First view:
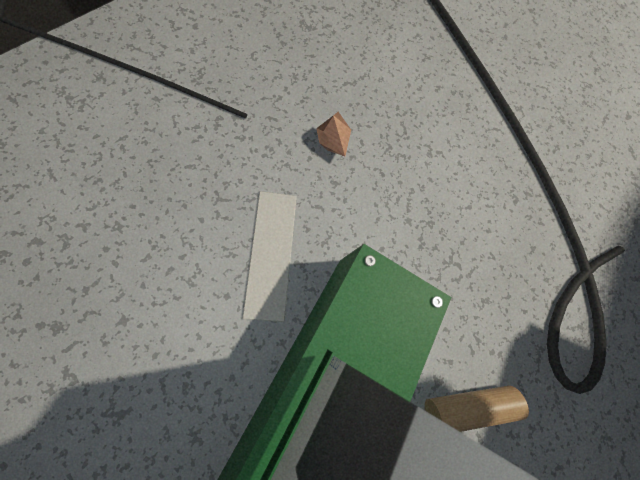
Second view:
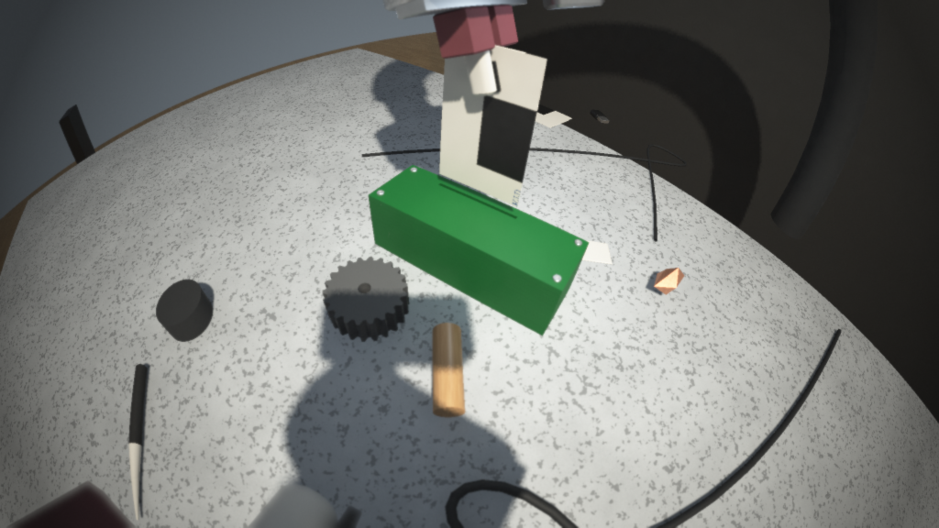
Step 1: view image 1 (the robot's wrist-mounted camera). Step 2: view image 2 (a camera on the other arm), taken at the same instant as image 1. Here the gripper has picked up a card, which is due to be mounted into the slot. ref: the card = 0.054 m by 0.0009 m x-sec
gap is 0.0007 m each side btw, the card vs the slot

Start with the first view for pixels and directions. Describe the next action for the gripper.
It's lined up and straight, so slide it straight in.

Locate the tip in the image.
x=294, y=436

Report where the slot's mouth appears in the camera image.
x=291, y=425

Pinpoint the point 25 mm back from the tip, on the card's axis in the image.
x=304, y=477

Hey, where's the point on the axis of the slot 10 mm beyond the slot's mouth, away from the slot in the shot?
x=294, y=437

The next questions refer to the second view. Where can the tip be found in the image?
x=476, y=189

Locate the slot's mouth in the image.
x=476, y=199

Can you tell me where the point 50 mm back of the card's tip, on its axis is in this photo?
x=485, y=111

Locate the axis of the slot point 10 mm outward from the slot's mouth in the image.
x=477, y=186

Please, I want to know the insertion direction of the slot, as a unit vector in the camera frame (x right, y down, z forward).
[-0.08, 0.68, 0.73]

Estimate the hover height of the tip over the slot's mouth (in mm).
8.0 mm

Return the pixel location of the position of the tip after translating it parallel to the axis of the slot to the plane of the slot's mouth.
x=475, y=200

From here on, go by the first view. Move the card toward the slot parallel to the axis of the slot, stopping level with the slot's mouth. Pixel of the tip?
x=292, y=426

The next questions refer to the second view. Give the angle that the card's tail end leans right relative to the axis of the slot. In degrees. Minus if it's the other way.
0.3

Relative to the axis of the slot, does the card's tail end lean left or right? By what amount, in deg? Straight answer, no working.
Right, 0.3 deg

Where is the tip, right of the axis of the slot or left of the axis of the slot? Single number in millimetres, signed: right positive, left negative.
-0.3

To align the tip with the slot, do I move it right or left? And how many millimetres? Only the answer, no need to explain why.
Right, 0.3 mm
